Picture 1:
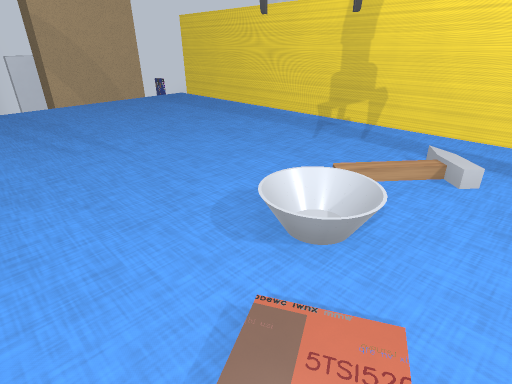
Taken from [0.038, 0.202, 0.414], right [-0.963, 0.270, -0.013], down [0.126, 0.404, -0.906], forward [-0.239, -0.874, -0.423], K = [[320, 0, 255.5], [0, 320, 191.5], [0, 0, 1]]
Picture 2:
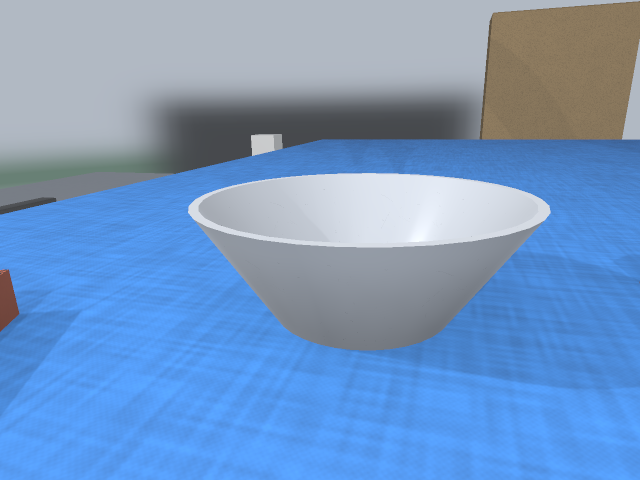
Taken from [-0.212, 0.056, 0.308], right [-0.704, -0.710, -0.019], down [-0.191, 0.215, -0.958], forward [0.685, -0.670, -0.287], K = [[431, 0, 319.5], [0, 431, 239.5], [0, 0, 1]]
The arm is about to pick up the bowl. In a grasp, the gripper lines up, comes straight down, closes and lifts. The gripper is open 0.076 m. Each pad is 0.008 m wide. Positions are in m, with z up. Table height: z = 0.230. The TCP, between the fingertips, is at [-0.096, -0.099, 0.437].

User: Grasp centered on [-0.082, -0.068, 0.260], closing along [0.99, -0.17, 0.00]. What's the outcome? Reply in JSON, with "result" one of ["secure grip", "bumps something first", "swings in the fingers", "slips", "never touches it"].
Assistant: {"result": "bumps something first"}
